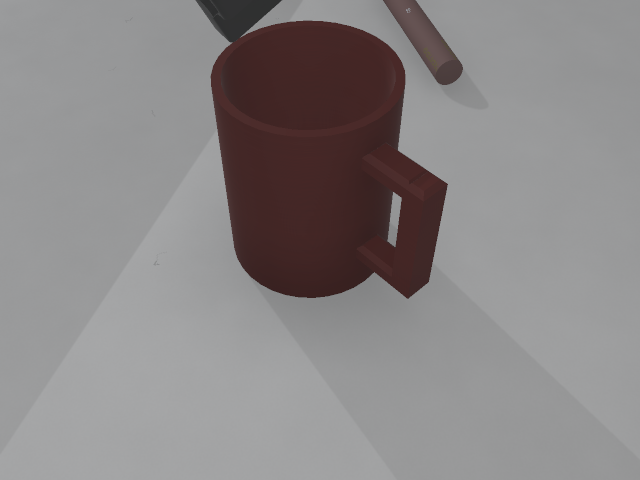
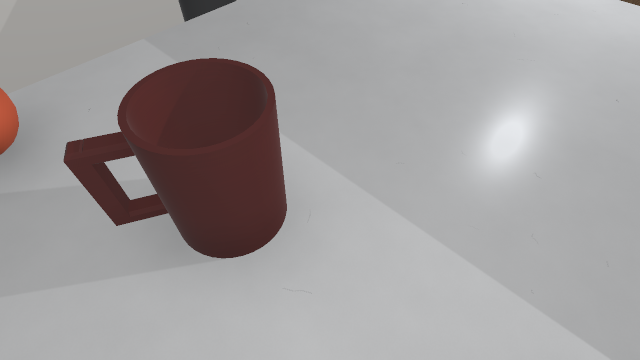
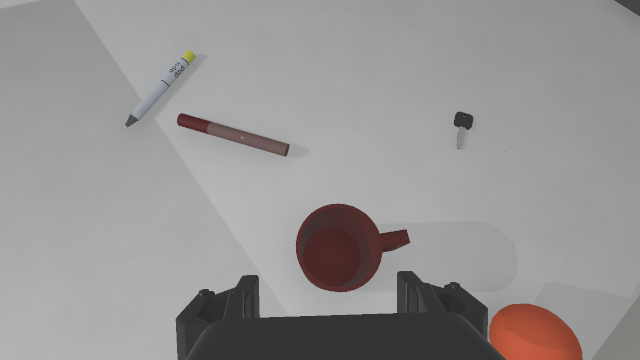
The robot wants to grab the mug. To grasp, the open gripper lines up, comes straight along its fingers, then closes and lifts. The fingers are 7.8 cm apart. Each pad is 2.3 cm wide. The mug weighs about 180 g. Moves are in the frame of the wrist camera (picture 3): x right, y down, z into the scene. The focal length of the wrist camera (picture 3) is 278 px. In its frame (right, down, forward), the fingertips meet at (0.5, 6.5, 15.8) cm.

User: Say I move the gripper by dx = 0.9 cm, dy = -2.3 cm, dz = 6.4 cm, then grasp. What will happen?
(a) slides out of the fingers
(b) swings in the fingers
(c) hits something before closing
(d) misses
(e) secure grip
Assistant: e

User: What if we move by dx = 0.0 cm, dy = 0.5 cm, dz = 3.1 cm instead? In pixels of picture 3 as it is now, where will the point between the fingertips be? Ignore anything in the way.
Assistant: (327, 282)

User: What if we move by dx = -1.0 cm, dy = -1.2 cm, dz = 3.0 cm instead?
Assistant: (312, 259)
